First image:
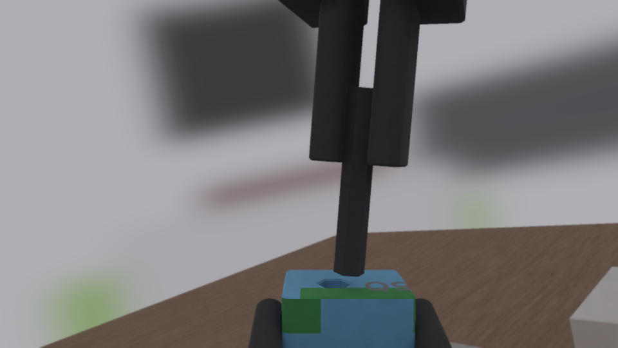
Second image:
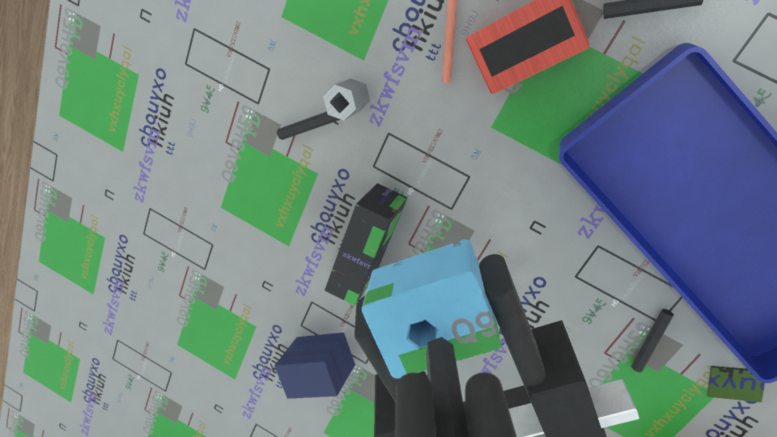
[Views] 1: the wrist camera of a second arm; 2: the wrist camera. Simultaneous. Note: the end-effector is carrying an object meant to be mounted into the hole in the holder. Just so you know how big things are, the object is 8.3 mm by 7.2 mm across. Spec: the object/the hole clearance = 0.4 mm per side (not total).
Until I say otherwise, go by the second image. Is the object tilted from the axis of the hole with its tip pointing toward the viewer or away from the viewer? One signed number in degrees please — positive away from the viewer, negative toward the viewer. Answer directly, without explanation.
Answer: 1
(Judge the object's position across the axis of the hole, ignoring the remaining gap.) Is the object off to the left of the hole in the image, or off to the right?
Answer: It's off to the right.
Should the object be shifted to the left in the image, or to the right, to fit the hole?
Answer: It should be shifted to the left.
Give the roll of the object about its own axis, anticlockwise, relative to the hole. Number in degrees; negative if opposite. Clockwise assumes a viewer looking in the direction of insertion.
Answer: 2
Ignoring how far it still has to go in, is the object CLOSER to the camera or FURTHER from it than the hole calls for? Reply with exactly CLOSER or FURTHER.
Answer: FURTHER
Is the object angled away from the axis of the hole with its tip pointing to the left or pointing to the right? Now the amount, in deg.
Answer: Left, 4 deg
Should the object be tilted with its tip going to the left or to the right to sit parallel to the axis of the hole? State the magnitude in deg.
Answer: Right, 4 deg
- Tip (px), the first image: (348, 272)
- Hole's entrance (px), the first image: (334, 283)
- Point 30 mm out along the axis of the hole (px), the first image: (334, 175)
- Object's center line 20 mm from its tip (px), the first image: (354, 198)
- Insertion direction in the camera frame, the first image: [0.00, 1.00, 0.05]
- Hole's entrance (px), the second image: (422, 334)
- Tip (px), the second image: (439, 349)
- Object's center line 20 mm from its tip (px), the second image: (444, 393)
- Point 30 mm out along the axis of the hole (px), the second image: (418, 401)
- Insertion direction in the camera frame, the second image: [0.09, -0.33, 0.94]
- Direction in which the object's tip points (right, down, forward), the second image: [0.02, -0.31, 0.95]
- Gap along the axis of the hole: 4.1 mm
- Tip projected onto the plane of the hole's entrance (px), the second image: (439, 341)
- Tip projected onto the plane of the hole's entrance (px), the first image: (348, 287)
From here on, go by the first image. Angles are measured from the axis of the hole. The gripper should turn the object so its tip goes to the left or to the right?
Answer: So the tip goes to the right.
